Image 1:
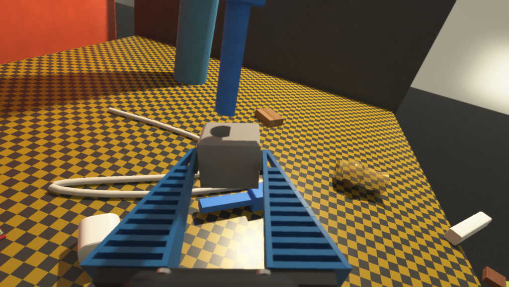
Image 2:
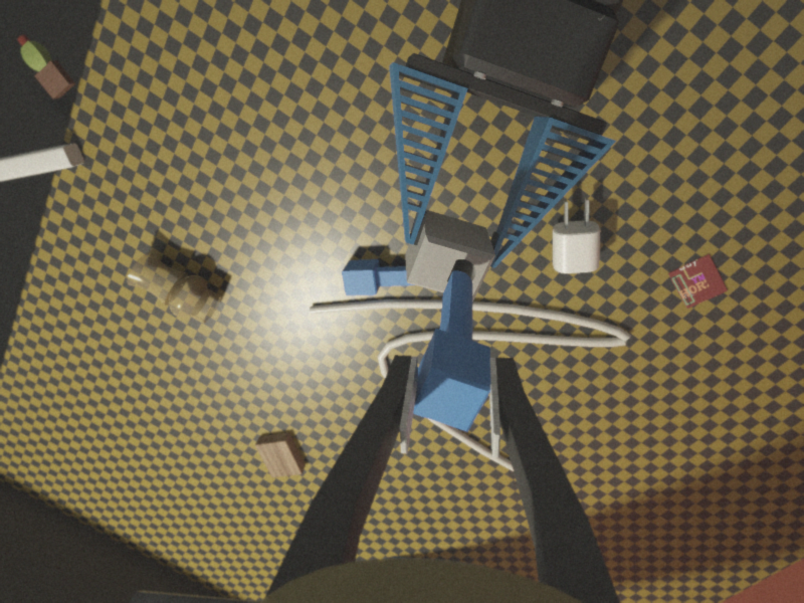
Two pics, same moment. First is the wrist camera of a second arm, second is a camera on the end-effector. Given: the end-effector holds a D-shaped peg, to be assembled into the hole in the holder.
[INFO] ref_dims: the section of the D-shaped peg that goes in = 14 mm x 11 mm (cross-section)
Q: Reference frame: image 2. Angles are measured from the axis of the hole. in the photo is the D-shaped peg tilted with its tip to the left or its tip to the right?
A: right
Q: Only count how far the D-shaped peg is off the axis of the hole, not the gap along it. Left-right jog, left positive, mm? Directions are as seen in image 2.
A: -3 mm
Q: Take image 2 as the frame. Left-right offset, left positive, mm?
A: 3 mm
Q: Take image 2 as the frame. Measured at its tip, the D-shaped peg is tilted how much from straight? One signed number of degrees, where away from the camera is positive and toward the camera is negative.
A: +5°
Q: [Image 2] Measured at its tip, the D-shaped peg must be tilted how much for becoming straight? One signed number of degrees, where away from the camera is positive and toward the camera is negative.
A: -5°
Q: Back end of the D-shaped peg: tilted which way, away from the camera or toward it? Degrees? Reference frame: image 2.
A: Toward the camera, 5°
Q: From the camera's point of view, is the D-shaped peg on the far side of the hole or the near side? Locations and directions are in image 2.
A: The near side
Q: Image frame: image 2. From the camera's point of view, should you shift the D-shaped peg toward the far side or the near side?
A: The far side
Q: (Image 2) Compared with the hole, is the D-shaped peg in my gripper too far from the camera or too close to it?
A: It's too close to the camera.
